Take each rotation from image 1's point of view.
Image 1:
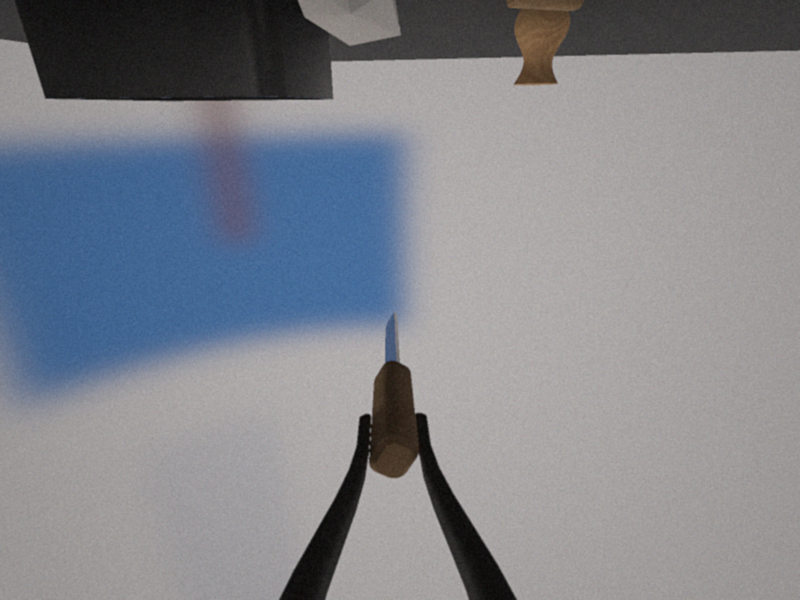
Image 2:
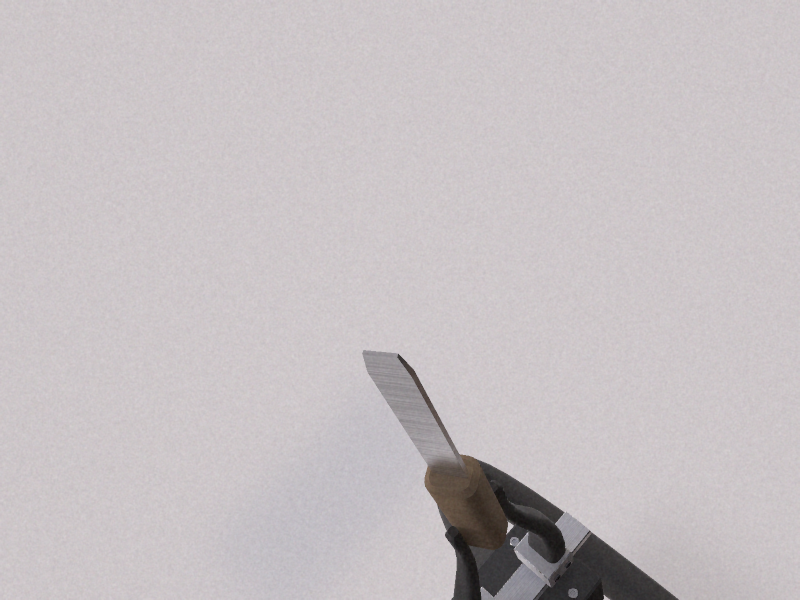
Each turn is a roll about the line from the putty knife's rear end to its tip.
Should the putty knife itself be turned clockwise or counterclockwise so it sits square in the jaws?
Counterclockwise
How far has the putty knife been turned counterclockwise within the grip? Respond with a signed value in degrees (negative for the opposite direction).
-30
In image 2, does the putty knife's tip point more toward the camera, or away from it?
Toward
